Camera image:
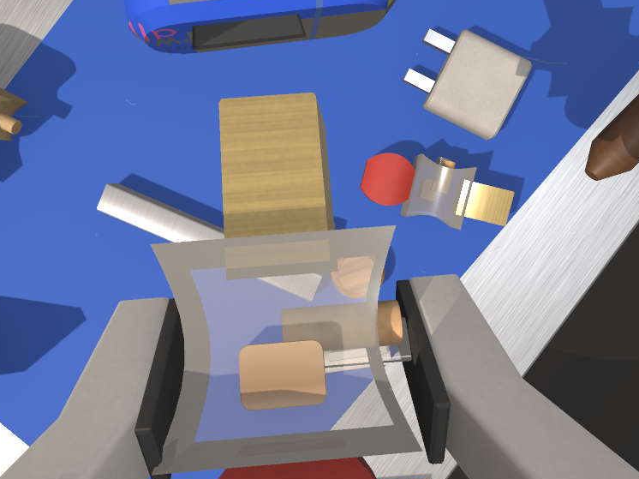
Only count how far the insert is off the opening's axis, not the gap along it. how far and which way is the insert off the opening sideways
2 mm right
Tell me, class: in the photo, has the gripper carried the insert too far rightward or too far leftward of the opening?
It has carried it too far rightward.
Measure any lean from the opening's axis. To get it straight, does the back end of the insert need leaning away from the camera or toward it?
Away from the camera
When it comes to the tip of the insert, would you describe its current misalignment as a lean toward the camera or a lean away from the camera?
Away
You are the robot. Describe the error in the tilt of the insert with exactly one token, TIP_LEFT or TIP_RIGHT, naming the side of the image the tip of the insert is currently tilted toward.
TIP_RIGHT
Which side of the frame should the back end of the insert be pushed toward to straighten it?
Right
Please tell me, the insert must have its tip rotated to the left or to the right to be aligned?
To the left.
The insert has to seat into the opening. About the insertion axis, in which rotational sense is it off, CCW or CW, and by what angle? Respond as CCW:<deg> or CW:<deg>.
CCW:2.2
